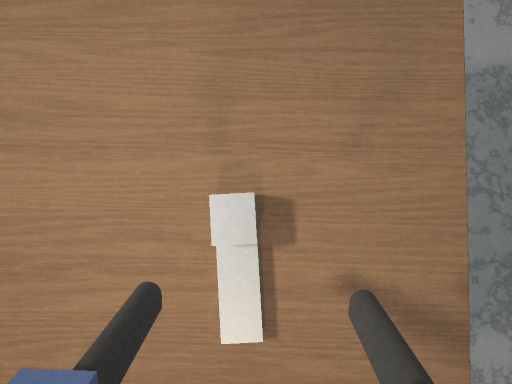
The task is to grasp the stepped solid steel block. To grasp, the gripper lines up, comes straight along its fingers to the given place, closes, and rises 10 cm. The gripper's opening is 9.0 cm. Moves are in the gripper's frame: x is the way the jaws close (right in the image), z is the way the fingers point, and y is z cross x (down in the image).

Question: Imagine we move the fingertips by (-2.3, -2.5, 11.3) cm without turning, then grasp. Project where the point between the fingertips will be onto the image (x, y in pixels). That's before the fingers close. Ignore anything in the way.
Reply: (231, 195)

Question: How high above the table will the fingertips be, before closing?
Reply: 2.4 cm

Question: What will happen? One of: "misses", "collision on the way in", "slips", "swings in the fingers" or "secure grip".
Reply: swings in the fingers

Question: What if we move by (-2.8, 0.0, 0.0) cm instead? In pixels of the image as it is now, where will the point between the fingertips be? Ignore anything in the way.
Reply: (196, 300)

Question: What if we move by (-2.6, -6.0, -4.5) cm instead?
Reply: (165, 204)
